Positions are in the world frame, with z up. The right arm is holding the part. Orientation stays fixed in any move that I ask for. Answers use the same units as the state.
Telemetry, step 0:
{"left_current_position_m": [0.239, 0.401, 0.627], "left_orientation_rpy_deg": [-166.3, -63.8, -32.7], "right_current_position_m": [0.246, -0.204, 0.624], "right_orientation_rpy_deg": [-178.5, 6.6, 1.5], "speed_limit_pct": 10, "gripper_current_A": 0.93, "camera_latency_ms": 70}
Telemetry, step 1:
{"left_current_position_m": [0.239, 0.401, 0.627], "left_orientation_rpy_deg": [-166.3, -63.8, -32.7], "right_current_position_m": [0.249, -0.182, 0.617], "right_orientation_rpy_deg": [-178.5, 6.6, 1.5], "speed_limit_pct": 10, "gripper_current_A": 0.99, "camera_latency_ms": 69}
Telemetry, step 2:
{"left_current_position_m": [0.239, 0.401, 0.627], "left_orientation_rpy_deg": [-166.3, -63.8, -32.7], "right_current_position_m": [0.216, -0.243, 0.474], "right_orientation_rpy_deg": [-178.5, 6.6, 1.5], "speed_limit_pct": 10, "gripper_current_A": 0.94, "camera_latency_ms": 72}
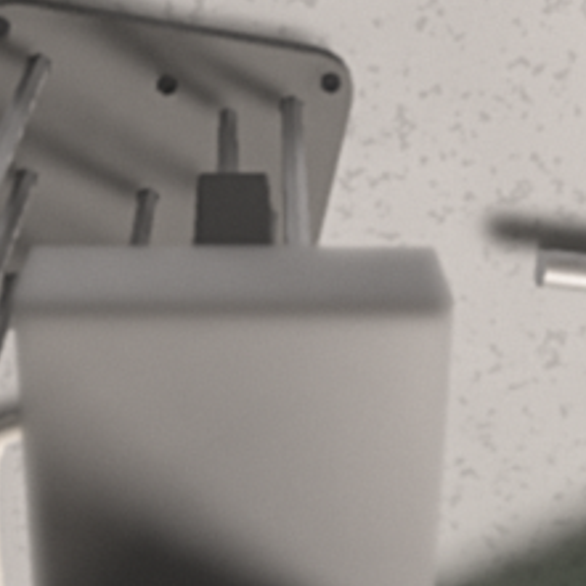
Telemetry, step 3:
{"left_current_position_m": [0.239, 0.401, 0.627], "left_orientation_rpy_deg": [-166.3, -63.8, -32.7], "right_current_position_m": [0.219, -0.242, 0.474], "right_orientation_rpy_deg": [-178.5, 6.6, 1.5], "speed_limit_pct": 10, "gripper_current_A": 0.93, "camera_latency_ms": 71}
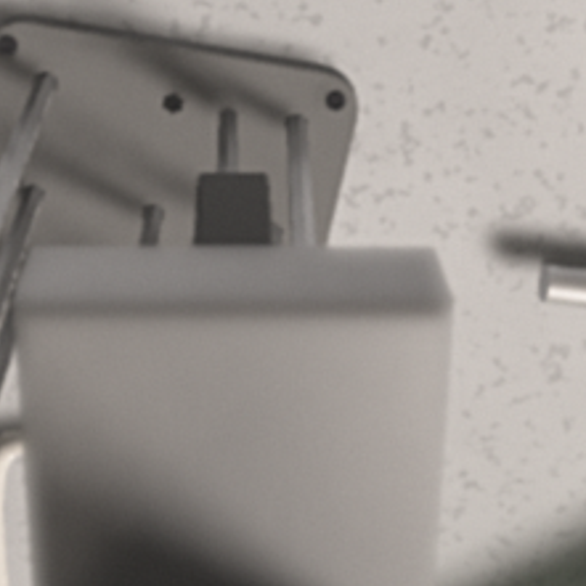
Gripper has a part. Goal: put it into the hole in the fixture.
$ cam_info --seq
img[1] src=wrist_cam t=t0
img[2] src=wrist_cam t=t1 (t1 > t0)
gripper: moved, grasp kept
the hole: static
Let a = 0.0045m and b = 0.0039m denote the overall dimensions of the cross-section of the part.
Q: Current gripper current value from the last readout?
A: 0.93 A
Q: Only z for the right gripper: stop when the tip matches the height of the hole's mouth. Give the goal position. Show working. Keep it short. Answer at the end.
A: Now at [0.219, -0.242, 0.474]
Move by [0.000, 0.000, -0.003]
x: 0.219 + 0.000 = 0.219
y: -0.242 + 0.000 = -0.242
z: 0.474 - 0.003 = 0.471
Answer: [0.219, -0.242, 0.471]
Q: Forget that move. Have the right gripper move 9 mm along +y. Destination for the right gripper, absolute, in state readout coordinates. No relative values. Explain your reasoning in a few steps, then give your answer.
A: Now at [0.219, -0.242, 0.474]
Move by [0.000, 0.009, 0.000]
x: 0.219 + 0.000 = 0.219
y: -0.242 + 0.009 = -0.233
z: 0.474 + 0.000 = 0.474
Answer: [0.219, -0.233, 0.474]
